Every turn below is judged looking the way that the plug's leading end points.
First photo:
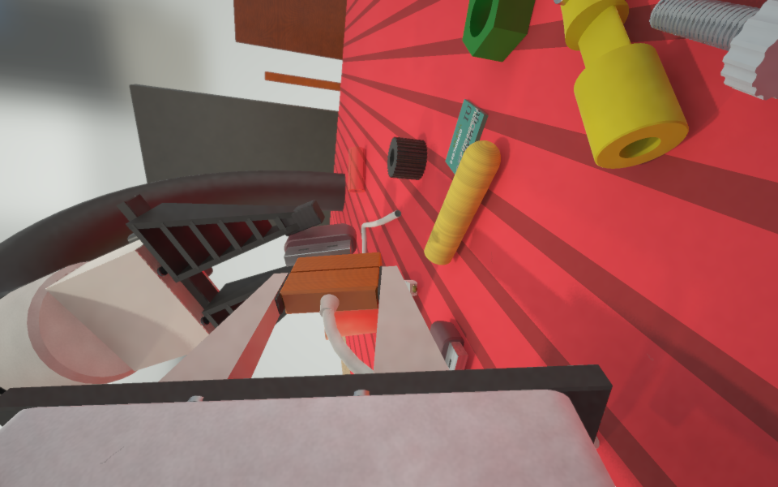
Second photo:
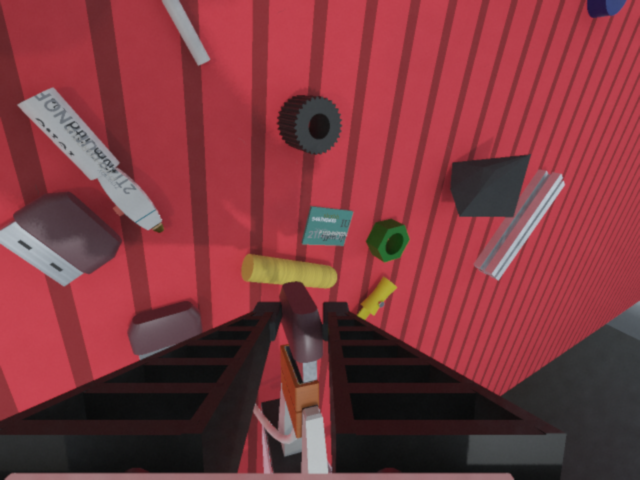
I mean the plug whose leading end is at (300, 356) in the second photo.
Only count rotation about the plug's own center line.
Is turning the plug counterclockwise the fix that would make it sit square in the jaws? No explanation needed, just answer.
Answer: No

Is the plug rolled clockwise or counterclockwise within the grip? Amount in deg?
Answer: Counterclockwise, 17.6°

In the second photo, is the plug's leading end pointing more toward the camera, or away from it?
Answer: Away
